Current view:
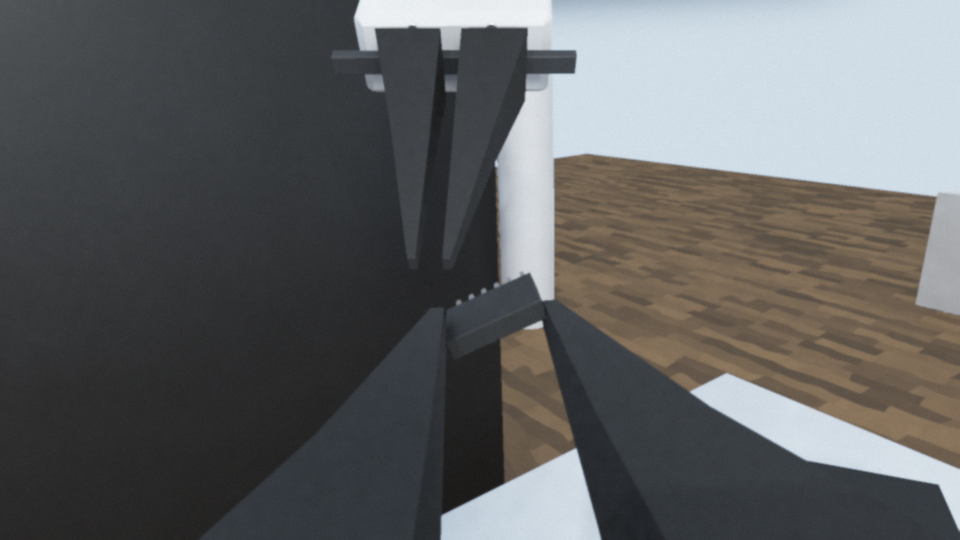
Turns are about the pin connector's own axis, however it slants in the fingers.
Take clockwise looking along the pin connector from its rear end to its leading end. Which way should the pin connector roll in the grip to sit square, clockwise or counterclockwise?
Clockwise
